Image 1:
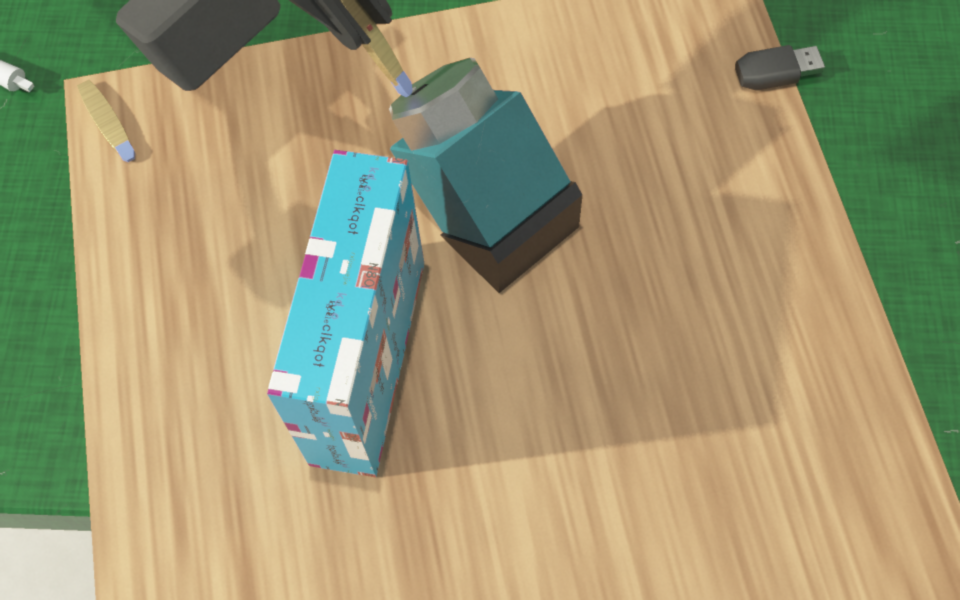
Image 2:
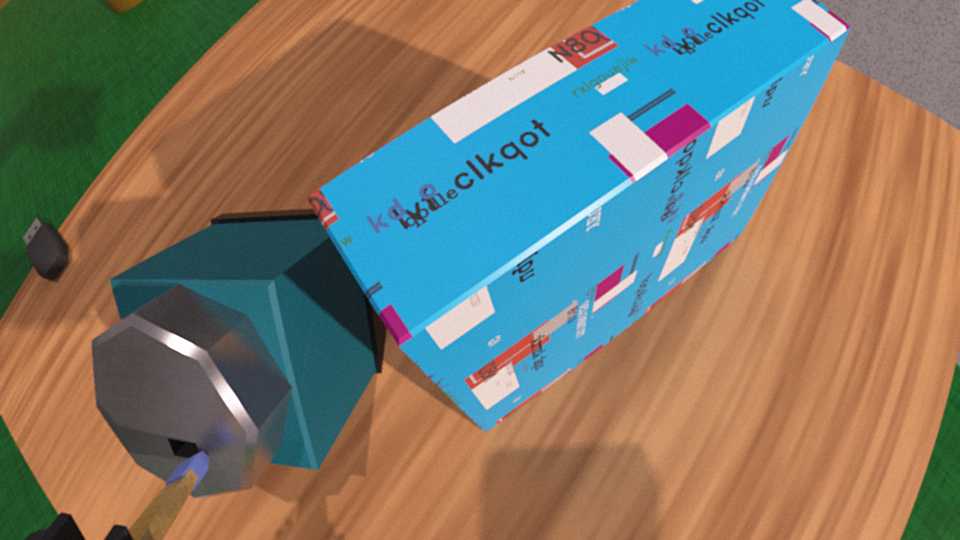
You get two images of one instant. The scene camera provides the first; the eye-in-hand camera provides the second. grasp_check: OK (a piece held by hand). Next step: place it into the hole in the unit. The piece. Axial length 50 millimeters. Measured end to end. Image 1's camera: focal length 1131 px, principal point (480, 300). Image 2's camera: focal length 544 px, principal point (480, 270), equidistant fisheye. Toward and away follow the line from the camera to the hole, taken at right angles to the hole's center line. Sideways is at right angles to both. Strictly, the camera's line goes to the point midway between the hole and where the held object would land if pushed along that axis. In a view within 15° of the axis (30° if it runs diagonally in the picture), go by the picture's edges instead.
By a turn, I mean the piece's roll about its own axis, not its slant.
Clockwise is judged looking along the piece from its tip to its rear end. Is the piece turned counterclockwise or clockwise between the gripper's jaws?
clockwise

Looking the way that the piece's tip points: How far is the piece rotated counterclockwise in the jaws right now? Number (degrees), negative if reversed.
+30

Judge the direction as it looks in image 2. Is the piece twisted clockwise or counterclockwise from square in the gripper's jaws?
counterclockwise
